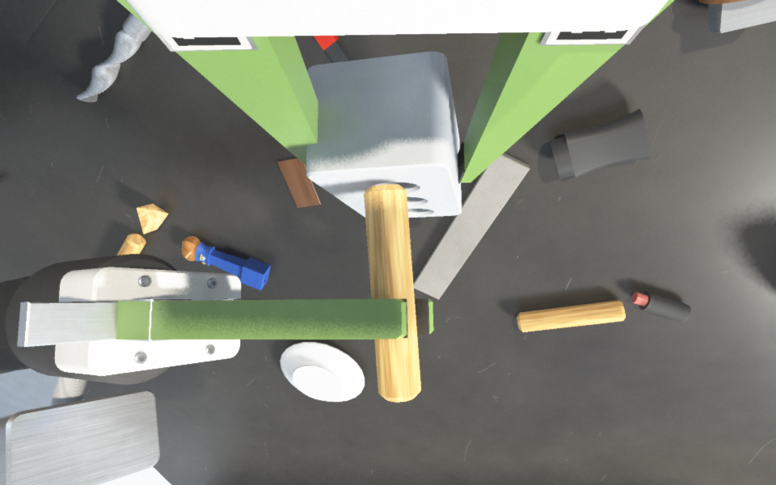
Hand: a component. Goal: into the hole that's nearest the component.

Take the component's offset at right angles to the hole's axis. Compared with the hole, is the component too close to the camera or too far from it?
Too close

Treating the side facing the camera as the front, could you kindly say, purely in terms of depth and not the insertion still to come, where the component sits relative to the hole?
In front of it

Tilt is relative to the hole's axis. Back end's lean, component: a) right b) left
a

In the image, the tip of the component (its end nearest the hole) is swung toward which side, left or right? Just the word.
left

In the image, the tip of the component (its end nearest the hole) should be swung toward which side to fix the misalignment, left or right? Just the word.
right

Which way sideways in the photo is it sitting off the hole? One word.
left

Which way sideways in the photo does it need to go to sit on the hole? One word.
right

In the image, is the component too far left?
Yes

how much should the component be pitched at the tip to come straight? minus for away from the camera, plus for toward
-7°

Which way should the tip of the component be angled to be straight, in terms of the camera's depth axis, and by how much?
Away from the camera, 7°
